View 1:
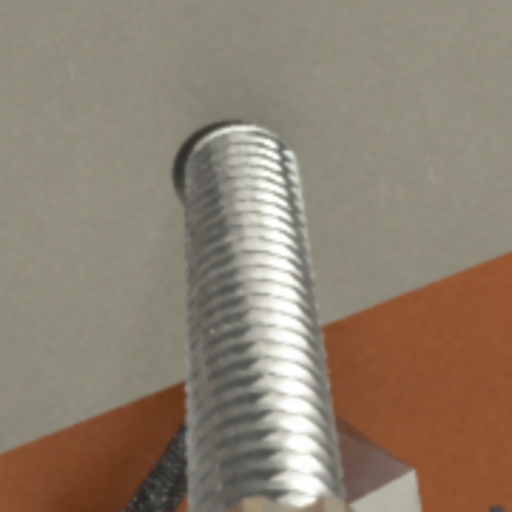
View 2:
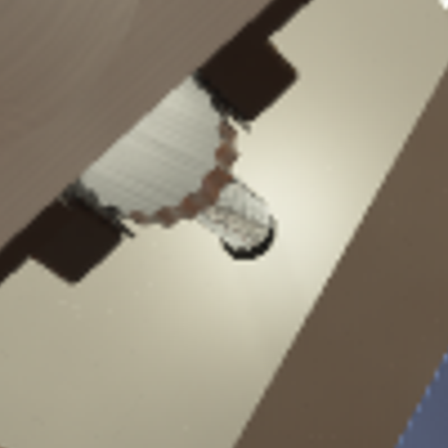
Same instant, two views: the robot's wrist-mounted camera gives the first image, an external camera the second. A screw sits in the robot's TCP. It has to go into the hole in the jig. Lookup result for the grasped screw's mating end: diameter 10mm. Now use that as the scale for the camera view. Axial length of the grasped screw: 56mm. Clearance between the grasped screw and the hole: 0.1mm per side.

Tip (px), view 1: [241, 169]
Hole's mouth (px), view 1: [230, 174]
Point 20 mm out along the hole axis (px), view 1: [239, 298]
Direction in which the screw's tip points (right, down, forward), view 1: [-0.04, -0.47, 0.88]
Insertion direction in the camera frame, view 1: [-0.04, -0.34, 0.94]
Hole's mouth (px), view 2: [248, 233]
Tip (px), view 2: [245, 221]
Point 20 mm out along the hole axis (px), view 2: [206, 195]
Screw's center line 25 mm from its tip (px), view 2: [203, 187]
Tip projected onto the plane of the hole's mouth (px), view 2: [248, 224]
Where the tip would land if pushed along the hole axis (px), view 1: [240, 161]
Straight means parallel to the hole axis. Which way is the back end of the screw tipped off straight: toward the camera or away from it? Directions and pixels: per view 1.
The back end is tipped away from the camera.
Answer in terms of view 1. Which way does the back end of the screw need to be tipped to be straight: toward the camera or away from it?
The back end needs to be tipped toward the camera.
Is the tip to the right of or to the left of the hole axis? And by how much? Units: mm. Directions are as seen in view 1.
1 mm right
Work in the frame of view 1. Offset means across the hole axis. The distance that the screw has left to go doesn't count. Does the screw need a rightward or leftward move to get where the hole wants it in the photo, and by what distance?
Leftward, 1 mm
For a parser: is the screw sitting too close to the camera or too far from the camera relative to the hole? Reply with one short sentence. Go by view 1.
It is too close to the camera.
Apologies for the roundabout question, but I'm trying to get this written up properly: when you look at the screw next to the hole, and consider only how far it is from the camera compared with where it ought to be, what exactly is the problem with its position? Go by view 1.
It's too close to the camera
